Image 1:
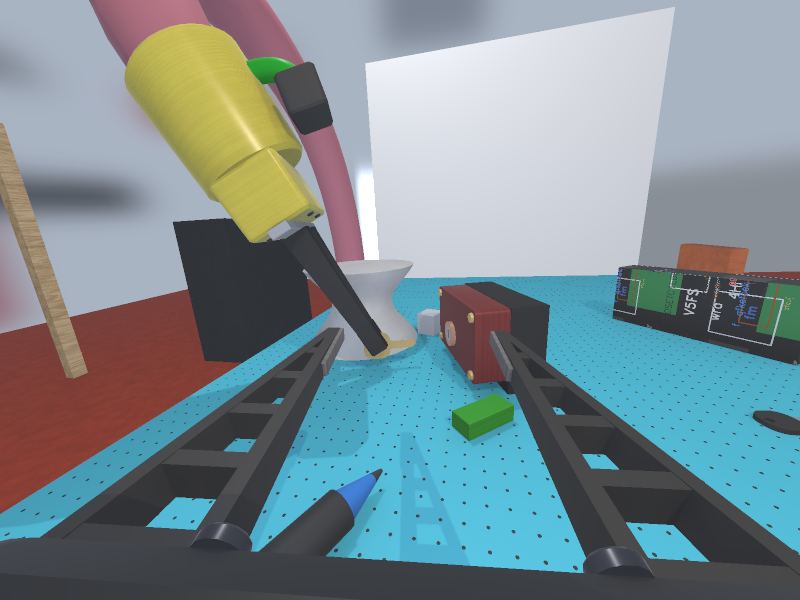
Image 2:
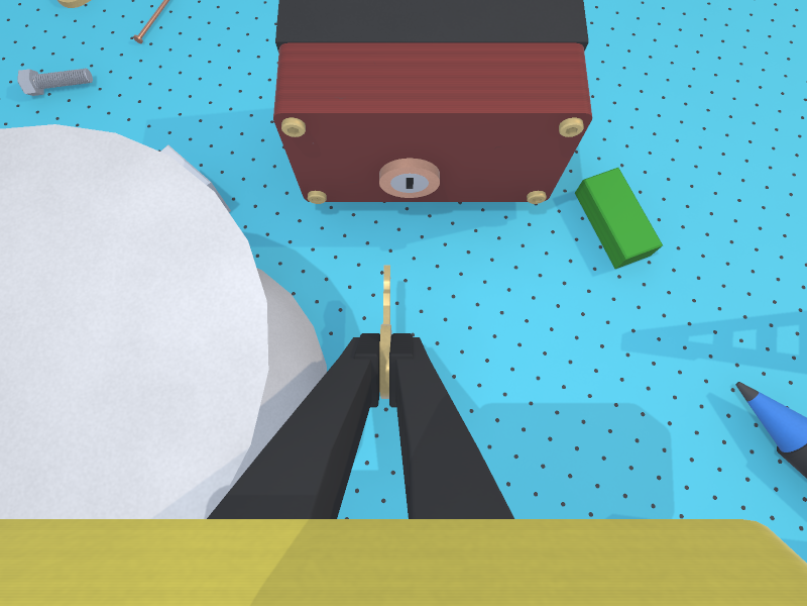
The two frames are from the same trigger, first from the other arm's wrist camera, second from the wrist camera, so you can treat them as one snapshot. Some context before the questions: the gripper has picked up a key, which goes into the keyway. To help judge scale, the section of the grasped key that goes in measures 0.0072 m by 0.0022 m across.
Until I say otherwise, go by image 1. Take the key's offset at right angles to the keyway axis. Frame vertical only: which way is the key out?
Toward the bottom
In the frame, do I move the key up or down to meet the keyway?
up
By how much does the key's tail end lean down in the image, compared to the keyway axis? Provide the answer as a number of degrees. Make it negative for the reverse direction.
0
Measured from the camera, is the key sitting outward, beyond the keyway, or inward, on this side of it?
Outward
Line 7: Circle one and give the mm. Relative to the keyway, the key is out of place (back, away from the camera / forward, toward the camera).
Back, away from the camera, 10 mm
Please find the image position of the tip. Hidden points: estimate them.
[415, 342]
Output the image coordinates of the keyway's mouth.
[448, 333]
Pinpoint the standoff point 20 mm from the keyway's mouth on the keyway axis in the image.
[425, 335]
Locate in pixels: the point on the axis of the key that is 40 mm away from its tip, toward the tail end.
[369, 346]
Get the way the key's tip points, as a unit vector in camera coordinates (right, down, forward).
[0.99, -0.08, 0.11]
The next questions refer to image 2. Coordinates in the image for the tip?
[387, 266]
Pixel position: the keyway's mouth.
[409, 183]
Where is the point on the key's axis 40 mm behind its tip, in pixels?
[386, 382]
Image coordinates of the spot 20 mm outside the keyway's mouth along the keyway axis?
[409, 236]
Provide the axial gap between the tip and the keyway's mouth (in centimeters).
2.8 cm
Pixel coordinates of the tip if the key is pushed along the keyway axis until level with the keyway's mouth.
[388, 194]
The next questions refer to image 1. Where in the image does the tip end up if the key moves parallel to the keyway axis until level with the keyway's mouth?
[445, 339]
